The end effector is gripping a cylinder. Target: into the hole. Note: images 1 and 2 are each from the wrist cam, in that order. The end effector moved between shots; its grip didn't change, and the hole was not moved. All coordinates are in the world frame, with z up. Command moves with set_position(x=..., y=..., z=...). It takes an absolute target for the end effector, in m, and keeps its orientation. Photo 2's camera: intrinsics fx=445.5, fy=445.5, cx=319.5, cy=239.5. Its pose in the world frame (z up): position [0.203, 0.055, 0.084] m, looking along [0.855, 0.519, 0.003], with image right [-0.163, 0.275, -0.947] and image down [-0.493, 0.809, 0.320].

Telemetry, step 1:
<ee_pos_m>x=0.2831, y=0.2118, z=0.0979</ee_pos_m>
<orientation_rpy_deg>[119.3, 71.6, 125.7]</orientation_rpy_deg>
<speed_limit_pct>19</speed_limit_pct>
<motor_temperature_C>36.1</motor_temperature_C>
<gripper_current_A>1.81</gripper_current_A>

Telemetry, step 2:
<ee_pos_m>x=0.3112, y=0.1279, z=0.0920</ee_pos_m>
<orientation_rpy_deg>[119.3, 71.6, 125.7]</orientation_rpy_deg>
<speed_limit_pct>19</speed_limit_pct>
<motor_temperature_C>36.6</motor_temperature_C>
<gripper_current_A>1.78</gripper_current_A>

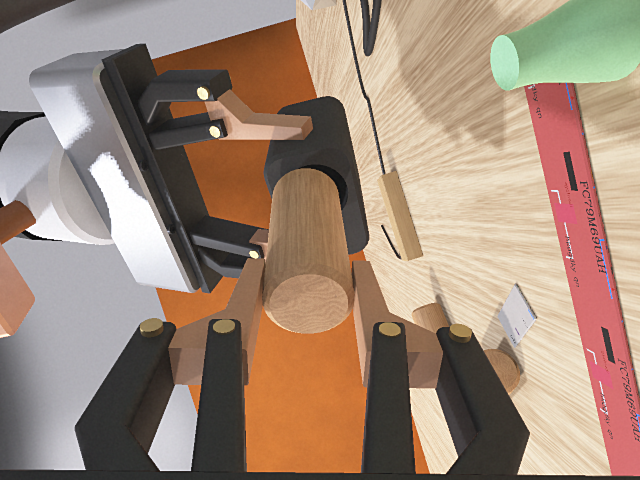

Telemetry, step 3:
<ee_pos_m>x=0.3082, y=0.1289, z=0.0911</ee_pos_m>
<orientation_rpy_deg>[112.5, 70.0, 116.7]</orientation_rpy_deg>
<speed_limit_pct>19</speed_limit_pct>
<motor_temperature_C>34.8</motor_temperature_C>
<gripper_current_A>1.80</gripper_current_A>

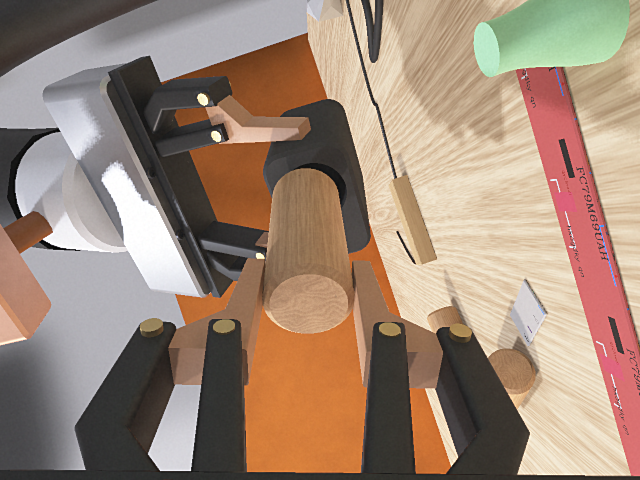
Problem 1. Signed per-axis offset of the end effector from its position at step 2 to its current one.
x=-0.0030, y=0.0010, z=-0.0009
